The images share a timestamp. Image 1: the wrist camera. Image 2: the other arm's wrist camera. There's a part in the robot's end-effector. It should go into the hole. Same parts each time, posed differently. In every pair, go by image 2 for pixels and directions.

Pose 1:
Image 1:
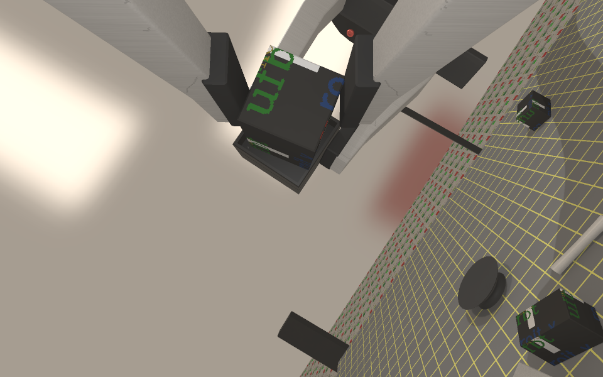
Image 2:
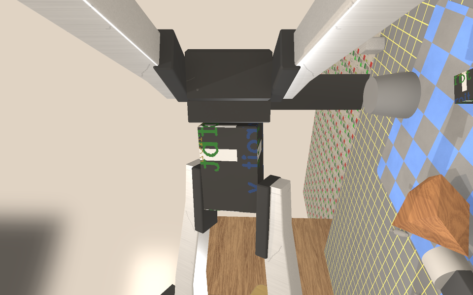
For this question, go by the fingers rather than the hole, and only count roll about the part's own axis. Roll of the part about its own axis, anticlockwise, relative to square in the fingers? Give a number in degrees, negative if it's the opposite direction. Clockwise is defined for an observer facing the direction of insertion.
-21.7
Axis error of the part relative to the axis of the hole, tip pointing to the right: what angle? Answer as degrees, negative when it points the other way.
-2.1
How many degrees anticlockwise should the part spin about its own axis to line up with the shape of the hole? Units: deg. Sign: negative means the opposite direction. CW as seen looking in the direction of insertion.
-10.8
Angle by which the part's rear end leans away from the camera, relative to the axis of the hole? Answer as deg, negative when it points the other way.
0.8

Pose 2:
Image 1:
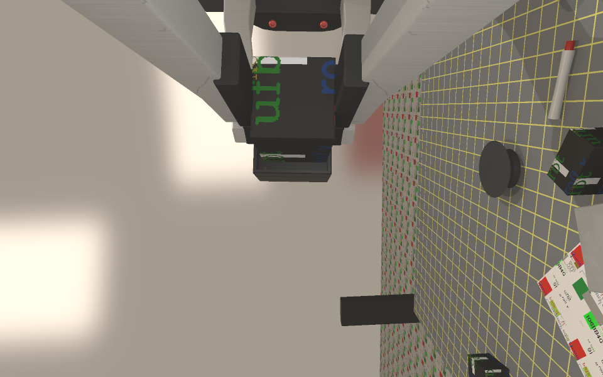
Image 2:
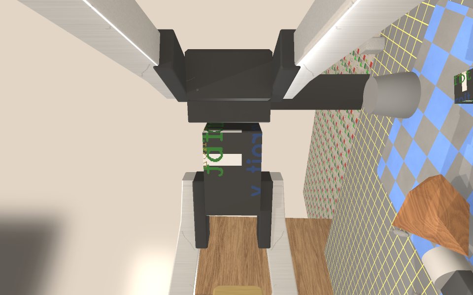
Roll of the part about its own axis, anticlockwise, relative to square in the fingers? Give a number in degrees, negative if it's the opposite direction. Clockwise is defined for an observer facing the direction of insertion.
0.0
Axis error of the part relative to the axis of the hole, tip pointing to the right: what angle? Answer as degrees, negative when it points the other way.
0.0
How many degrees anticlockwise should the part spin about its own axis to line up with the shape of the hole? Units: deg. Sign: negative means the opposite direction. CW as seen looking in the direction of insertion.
0.0
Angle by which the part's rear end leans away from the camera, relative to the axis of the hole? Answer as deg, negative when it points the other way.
0.0

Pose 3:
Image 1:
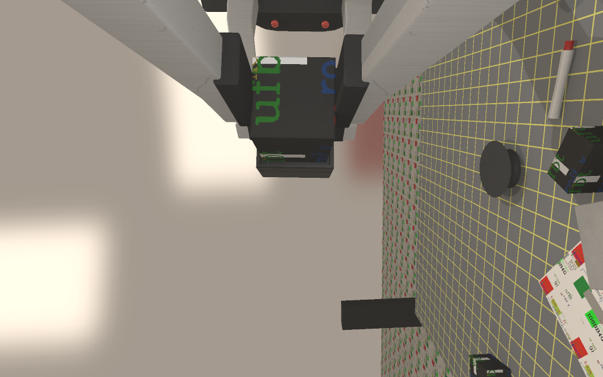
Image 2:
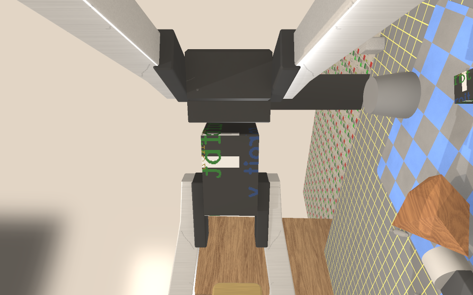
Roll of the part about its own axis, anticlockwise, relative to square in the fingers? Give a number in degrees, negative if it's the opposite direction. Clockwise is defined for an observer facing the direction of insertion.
0.0
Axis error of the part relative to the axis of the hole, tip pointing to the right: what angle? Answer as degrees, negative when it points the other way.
-0.1
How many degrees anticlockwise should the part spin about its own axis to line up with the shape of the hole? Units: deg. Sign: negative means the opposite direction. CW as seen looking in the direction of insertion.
0.0
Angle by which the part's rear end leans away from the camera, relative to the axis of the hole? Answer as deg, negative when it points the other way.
0.6

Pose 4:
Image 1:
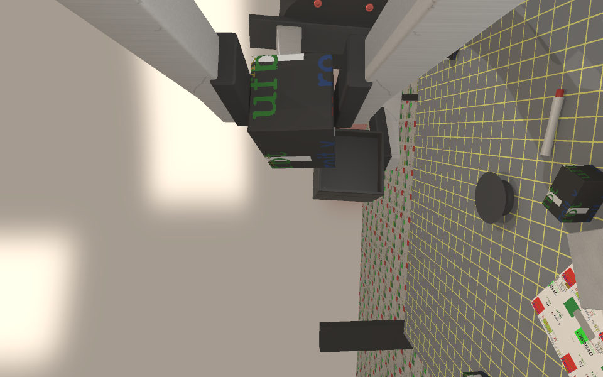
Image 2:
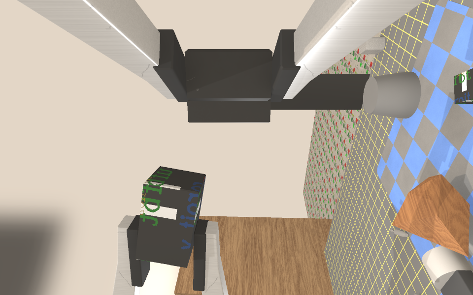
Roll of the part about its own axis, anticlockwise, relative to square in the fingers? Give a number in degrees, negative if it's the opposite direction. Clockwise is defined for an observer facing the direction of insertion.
0.0
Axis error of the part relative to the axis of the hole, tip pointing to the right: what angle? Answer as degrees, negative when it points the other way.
10.5
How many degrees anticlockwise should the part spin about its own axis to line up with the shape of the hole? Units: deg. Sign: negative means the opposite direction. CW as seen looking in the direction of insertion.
-1.7
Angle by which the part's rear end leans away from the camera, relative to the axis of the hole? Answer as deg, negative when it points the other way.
-1.6

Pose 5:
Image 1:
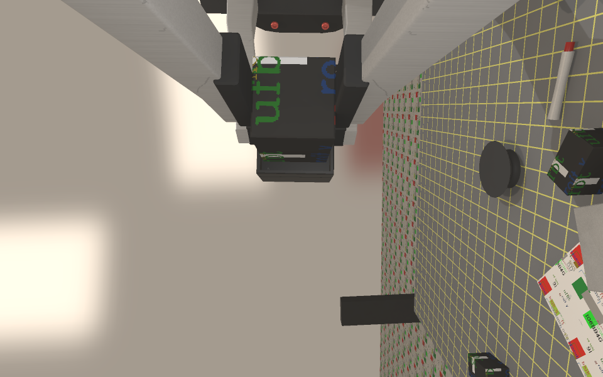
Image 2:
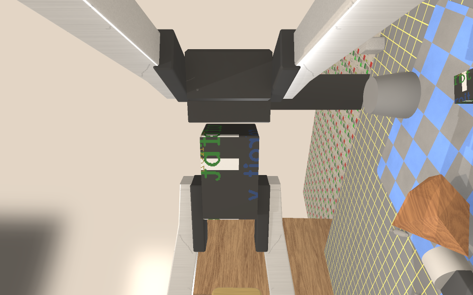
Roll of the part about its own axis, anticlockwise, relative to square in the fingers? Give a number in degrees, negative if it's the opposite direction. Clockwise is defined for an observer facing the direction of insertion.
0.0
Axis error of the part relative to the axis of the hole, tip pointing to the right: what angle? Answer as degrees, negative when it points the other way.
0.0
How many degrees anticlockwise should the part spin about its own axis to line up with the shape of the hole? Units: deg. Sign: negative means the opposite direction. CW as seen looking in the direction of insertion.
0.0
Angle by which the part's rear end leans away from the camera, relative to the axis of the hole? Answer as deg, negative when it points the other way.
0.0

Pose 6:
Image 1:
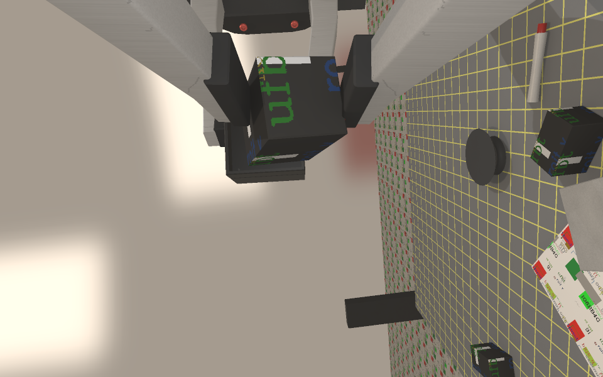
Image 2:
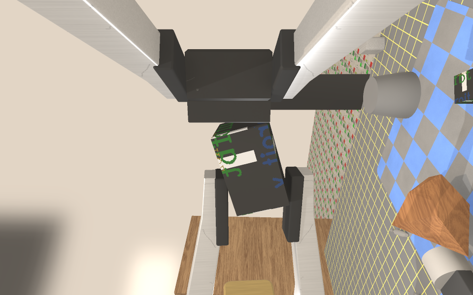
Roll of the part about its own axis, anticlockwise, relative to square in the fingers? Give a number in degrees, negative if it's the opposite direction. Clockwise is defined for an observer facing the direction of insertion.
9.9
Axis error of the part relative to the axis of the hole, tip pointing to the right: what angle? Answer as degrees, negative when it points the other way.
-16.8
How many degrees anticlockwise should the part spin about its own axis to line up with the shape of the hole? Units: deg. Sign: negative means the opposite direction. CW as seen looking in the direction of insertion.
-5.4
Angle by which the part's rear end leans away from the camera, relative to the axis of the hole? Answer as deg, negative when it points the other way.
0.0
